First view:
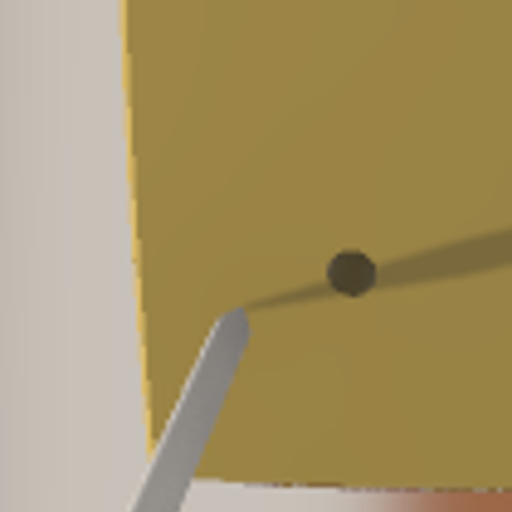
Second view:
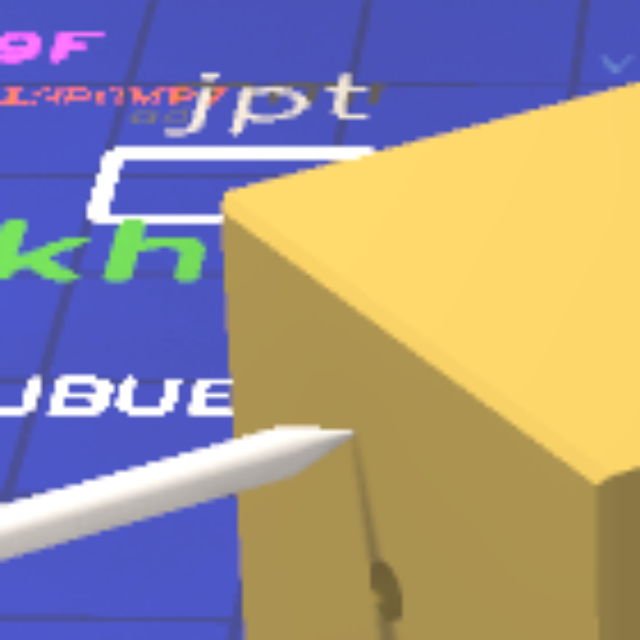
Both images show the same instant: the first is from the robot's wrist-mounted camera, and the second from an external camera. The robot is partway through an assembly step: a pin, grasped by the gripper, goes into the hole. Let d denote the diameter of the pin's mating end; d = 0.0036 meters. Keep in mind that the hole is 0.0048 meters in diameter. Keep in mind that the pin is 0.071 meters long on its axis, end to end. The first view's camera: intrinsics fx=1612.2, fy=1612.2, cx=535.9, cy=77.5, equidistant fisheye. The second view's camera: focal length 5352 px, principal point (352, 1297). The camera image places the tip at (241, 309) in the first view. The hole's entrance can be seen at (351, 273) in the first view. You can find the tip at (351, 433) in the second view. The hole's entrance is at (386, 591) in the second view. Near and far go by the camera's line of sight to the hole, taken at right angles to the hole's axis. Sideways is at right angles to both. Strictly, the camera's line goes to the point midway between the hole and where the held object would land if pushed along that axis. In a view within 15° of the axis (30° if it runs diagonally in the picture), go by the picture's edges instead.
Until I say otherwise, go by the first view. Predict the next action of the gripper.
Move the pin 8.9 mm to the right and 7.5 mm nearer to the camera. Then slide it straight in.
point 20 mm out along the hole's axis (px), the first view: (327, 359)
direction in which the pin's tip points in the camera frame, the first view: [0.00, -0.25, 0.97]
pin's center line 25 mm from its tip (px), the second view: (38, 522)
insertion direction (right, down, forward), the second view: [0.87, -0.31, 0.38]
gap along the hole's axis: 0.2 mm
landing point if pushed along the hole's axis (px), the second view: (353, 432)
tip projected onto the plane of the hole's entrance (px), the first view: (241, 308)
